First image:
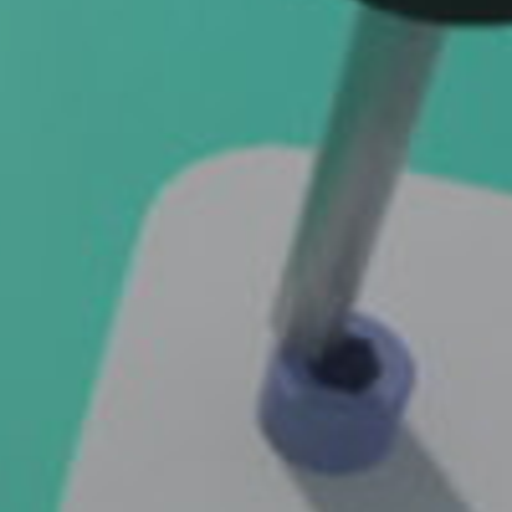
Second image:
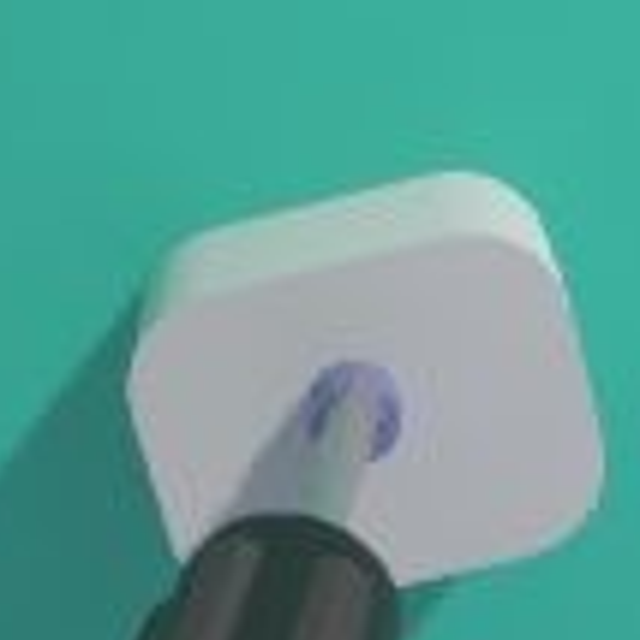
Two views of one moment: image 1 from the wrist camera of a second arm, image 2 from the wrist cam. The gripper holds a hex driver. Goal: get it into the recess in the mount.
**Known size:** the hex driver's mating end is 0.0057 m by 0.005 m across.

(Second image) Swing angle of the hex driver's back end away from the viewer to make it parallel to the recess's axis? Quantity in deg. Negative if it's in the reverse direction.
-3
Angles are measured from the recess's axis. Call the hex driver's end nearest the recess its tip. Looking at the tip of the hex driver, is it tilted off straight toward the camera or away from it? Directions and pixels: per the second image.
Toward
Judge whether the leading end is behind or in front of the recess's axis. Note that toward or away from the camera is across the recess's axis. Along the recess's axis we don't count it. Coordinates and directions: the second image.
In front
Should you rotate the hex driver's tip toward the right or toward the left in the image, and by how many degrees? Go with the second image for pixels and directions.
Toward the left, 9°
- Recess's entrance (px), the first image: x=343, y=361
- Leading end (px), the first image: x=305, y=332
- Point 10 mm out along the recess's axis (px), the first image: x=368, y=275
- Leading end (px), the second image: x=360, y=398
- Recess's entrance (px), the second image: x=354, y=424
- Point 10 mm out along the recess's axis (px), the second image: x=356, y=456
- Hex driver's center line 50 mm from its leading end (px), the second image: x=291, y=605
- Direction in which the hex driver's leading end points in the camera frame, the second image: [0.16, -0.38, 0.91]
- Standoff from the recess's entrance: 0.5 mm
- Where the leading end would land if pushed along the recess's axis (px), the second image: x=360, y=396
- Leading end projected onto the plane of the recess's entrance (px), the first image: x=304, y=336
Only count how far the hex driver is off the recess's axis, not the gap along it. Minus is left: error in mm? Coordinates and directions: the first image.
-3.2 mm
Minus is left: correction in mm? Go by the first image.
3.2 mm
